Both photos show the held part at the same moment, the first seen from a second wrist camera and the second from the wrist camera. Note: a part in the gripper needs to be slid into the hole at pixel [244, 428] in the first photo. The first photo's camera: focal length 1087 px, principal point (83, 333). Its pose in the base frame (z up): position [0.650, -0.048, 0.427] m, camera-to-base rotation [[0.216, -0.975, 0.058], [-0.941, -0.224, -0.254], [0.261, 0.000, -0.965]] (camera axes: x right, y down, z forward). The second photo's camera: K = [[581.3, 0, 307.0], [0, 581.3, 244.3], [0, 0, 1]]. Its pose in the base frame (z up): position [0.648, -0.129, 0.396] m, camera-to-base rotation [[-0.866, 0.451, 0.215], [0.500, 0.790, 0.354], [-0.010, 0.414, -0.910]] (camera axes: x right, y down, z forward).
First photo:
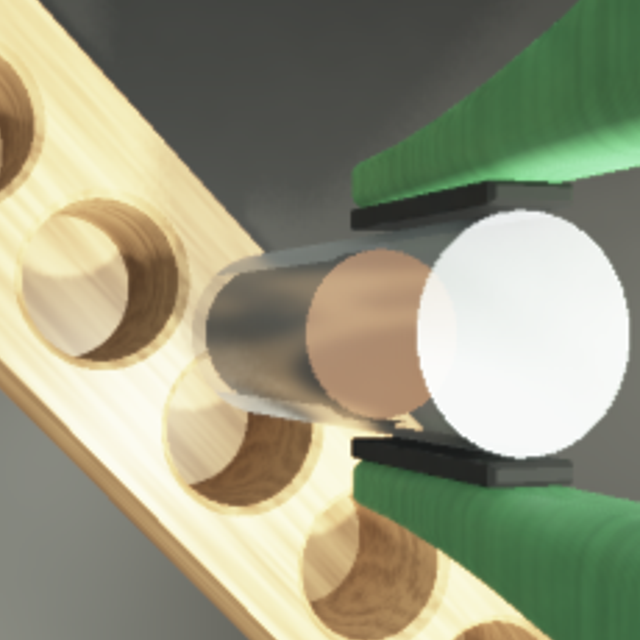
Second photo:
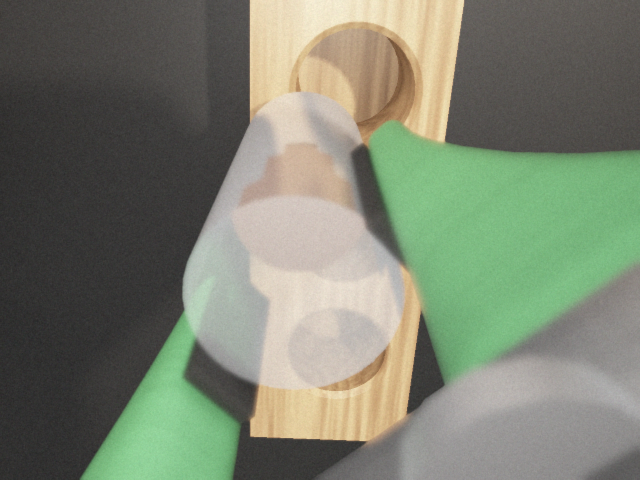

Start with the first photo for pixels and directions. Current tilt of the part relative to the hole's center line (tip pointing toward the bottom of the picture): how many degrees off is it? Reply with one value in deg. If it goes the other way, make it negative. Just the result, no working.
0
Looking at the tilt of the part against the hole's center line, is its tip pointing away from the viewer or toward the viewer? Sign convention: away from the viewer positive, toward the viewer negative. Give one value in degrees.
0
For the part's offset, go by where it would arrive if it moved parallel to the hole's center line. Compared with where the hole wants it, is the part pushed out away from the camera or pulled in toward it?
Pulled in
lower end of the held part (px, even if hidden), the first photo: (263, 333)
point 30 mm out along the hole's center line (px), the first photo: (354, 451)
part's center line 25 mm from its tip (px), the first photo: (359, 333)
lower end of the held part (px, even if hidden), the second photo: (303, 150)
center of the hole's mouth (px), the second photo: (355, 93)
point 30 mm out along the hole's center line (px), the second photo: (370, 132)
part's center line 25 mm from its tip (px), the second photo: (300, 199)
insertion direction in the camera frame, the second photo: [0.01, -0.41, 0.91]
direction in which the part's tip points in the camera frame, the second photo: [0.01, -0.41, 0.91]
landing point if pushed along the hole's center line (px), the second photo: (303, 141)
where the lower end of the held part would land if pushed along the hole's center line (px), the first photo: (243, 333)
